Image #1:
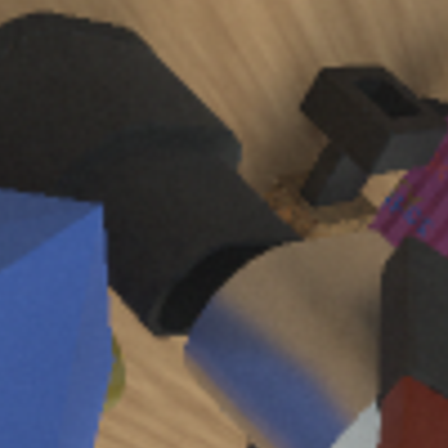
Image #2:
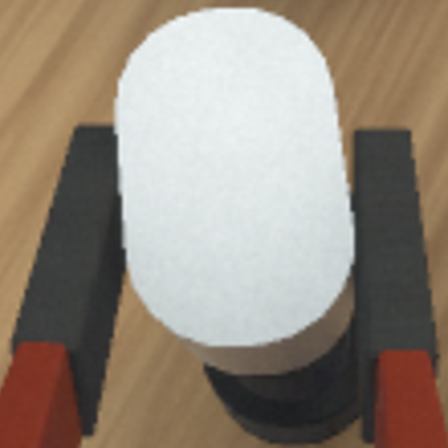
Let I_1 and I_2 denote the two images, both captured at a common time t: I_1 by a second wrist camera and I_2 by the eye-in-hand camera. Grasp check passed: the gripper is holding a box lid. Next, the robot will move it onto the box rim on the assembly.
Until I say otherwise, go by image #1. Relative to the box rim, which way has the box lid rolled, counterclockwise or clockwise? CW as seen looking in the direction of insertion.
Counterclockwise
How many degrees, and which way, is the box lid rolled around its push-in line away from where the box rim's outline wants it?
7° counterclockwise.
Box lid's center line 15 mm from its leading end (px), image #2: [240, 194]
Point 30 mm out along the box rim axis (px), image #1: [380, 440]
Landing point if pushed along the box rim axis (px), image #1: [256, 268]
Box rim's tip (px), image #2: [282, 260]
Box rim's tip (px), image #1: [232, 287]
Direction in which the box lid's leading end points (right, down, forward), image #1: [-0.68, -0.55, 0.49]
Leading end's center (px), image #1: [289, 302]
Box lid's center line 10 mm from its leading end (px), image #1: [337, 350]
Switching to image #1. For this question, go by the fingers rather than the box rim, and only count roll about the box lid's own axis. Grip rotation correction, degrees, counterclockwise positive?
-7°
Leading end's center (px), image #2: [252, 226]
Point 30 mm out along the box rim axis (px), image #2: [270, 190]
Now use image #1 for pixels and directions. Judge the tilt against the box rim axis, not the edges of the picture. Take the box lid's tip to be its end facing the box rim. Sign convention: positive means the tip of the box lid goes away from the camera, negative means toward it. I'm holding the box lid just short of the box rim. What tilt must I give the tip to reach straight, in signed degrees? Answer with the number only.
-3
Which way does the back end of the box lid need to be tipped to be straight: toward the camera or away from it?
The back end needs to be tipped away from the camera.
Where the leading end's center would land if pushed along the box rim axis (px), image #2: [256, 241]
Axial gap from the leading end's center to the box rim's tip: 7.0 mm
